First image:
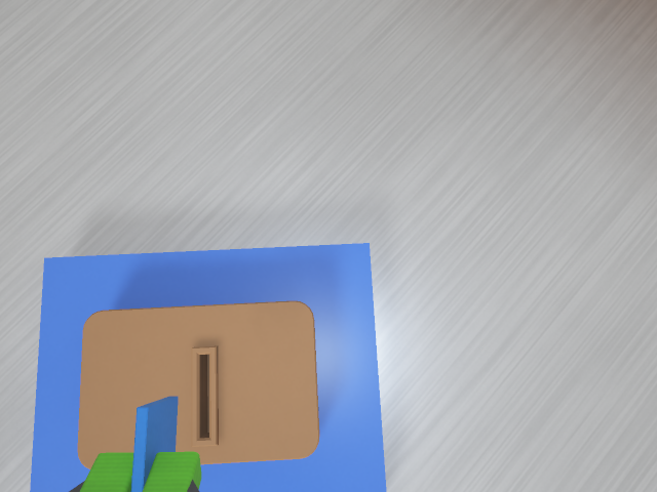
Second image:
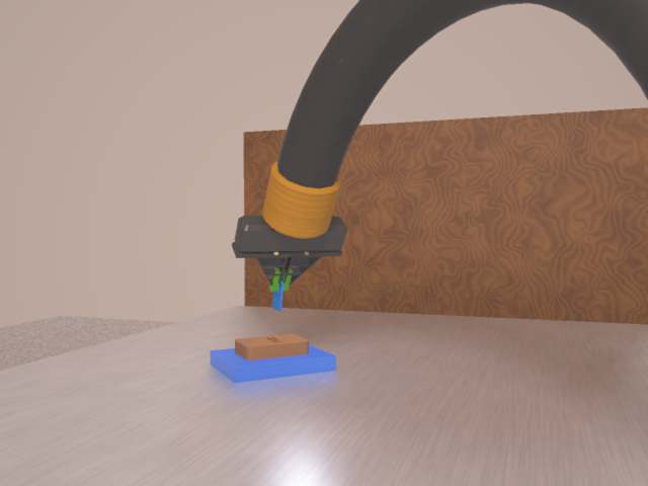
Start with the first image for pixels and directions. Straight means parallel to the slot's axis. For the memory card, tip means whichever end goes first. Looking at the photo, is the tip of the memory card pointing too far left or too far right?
It's pointing too far left.
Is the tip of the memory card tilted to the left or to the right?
The tip is tilted to the left.
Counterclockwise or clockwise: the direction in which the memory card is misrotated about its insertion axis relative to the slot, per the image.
clockwise
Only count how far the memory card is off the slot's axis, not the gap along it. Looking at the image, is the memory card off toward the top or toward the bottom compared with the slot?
It's off toward the bottom of the image.
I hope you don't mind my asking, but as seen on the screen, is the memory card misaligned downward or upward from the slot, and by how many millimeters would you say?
Downward, 9.6 mm
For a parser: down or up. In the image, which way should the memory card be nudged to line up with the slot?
up
